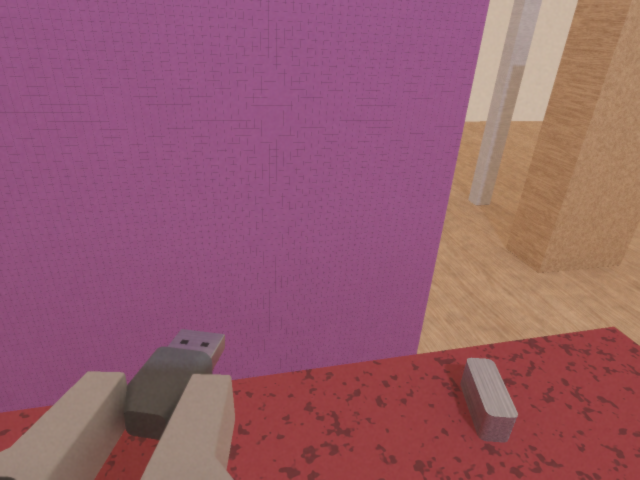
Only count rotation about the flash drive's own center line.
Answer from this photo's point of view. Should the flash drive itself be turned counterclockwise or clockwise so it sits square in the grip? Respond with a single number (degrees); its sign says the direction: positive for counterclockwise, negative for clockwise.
4.2

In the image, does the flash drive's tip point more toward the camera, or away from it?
Away
